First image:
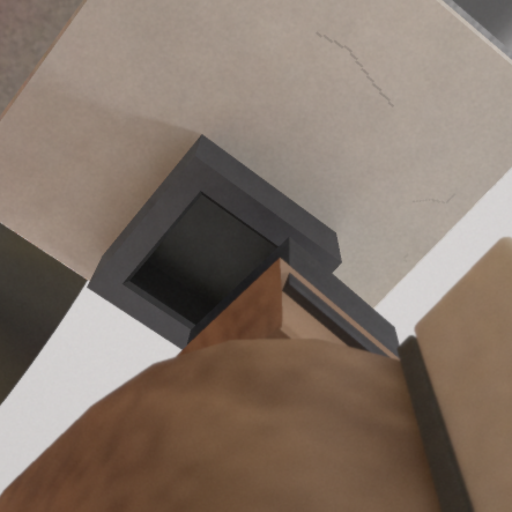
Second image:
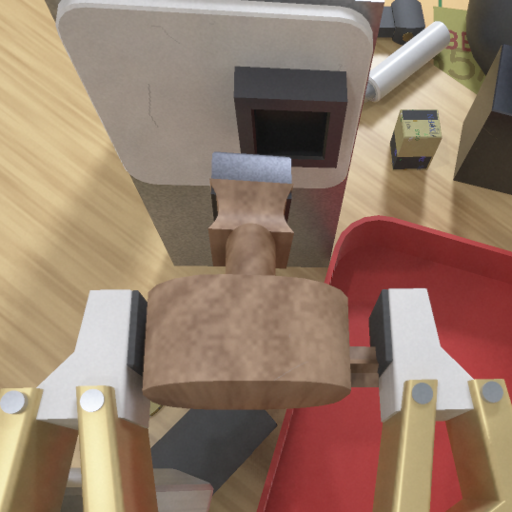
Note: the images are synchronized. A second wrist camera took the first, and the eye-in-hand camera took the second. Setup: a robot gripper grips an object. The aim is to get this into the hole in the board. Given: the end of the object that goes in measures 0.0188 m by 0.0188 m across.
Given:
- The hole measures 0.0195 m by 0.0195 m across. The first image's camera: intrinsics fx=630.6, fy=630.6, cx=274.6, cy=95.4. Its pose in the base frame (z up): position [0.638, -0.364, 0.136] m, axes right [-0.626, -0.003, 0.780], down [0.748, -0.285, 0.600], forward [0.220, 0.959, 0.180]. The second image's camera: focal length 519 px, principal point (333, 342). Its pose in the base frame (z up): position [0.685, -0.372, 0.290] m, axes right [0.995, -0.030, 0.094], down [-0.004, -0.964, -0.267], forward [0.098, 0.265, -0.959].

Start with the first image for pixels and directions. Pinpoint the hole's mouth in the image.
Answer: (213, 275)
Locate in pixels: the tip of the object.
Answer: (292, 324)
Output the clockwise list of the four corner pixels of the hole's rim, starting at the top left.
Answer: (201, 196), (299, 266), (224, 347), (128, 283)
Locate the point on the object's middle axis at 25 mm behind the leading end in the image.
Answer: (293, 490)
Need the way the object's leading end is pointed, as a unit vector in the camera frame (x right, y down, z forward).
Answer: [0.02, -0.27, 0.96]
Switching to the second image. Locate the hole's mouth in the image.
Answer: (290, 136)
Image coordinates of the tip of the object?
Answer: (251, 174)
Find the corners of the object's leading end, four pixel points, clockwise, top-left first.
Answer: (214, 151), (289, 157), (283, 194), (217, 190)
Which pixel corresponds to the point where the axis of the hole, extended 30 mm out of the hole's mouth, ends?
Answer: (291, 233)
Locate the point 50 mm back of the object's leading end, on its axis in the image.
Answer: (249, 364)
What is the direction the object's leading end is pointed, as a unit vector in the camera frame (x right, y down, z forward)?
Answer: [-0.03, -0.97, 0.24]
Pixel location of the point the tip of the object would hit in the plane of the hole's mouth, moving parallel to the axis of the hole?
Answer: (252, 117)
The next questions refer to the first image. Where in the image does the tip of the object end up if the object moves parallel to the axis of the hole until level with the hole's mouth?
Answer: (289, 255)
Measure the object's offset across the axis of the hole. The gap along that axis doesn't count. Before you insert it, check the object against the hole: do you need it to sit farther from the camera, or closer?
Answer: Farther
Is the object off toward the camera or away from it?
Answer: toward
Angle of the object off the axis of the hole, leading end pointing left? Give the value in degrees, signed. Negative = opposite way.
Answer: -1.4
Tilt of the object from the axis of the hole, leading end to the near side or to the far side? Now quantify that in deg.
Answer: far side, 0.8°
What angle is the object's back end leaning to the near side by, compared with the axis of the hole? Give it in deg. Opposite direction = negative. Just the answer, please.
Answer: 0.8
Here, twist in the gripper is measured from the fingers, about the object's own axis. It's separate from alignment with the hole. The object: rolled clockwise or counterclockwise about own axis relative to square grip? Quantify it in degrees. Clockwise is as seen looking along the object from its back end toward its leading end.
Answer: clockwise, 5.4°
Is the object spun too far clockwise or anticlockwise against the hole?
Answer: clockwise
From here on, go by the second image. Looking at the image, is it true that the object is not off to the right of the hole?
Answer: Yes
